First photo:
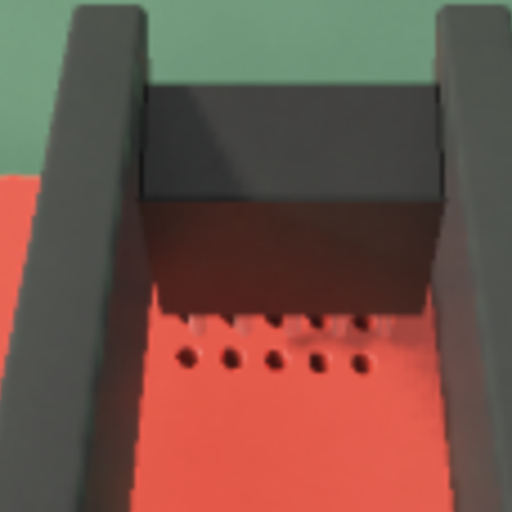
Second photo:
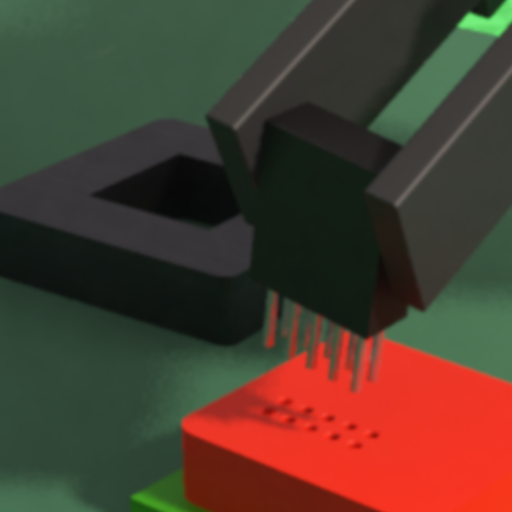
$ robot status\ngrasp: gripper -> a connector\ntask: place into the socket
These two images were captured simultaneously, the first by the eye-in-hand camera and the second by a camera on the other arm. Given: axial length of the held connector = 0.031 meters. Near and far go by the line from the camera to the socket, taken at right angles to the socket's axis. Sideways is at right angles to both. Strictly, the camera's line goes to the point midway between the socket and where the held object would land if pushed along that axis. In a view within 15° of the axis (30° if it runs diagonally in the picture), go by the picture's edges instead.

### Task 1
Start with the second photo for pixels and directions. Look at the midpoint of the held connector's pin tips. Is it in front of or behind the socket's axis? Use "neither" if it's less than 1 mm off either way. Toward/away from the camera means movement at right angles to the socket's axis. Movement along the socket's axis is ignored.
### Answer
neither

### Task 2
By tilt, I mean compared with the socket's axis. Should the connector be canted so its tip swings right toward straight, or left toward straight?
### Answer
Right

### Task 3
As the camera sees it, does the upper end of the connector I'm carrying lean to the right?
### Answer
Yes

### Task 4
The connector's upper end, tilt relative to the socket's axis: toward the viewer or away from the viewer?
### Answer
toward

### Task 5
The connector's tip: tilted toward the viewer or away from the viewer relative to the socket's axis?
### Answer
away

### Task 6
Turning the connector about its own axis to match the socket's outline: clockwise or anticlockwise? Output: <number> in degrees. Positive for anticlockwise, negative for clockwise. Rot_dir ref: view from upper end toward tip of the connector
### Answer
0
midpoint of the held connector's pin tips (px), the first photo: x=291, y=305
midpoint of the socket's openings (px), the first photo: x=276, y=337
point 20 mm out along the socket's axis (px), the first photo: x=314, y=258
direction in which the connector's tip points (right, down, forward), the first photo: [0.00, 0.53, 0.85]
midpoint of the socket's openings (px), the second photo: x=319, y=422
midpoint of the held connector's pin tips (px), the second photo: x=319, y=361
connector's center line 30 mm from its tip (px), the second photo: x=346, y=145
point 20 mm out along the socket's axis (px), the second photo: x=321, y=278
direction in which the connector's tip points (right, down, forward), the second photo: [-0.15, 0.80, 0.58]
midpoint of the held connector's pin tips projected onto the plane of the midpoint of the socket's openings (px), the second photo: x=319, y=422
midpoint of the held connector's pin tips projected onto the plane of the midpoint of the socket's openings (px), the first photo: x=276, y=337
